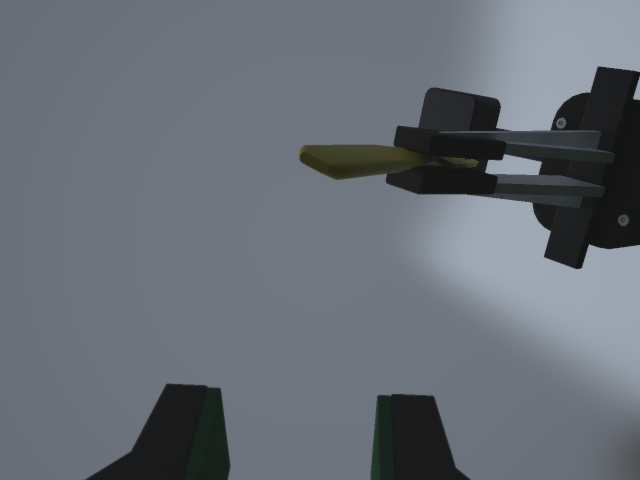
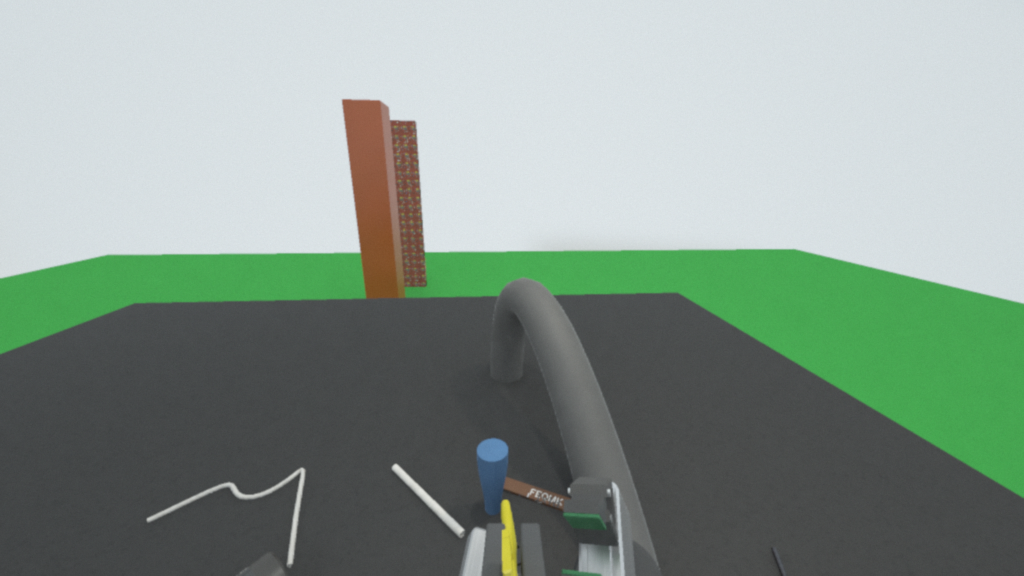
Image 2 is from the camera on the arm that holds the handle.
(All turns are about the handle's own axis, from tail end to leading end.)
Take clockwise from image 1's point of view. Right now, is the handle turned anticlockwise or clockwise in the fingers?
Clockwise
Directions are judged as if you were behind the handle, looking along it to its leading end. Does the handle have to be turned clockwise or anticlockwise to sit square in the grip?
Clockwise
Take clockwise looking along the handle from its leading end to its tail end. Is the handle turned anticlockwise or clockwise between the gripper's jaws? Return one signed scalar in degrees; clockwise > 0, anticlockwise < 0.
13
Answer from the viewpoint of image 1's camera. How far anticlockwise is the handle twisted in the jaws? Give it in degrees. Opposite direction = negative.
-13
